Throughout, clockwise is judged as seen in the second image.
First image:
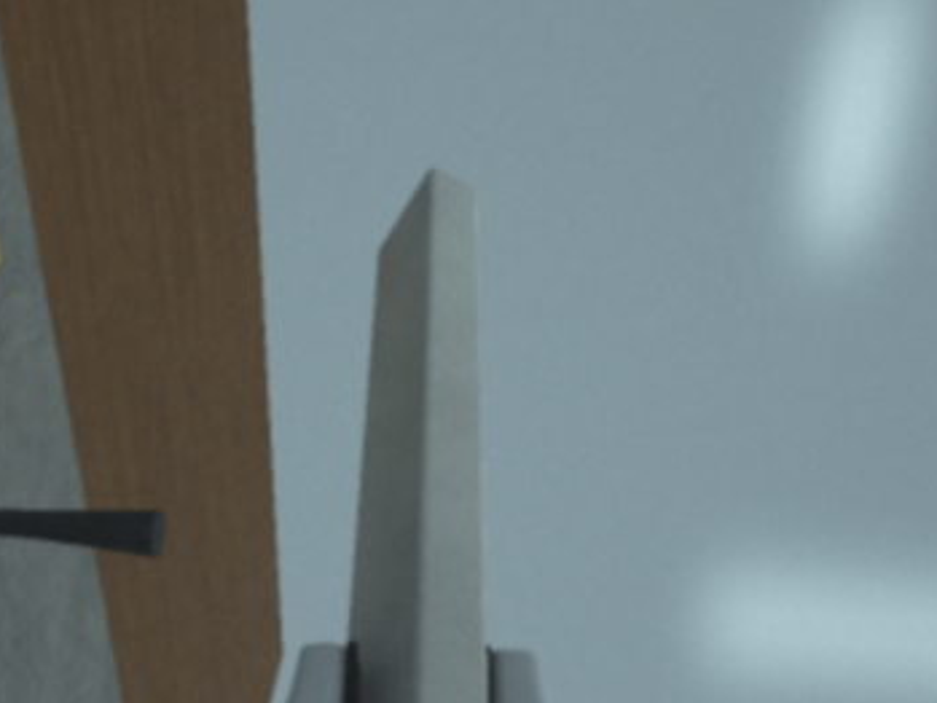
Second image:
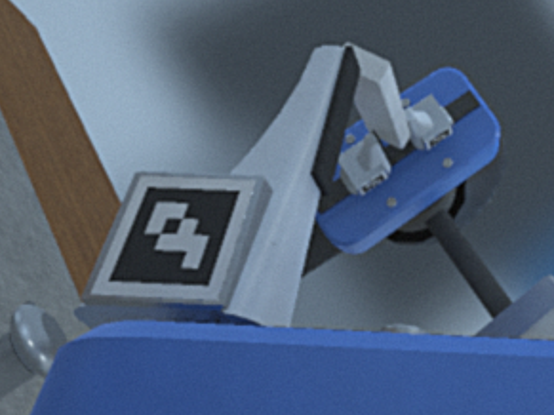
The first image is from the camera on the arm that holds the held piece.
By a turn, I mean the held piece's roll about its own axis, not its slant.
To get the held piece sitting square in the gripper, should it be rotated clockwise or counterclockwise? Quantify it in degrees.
28.5° clockwise
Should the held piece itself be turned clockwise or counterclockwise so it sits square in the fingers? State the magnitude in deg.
28.5° clockwise
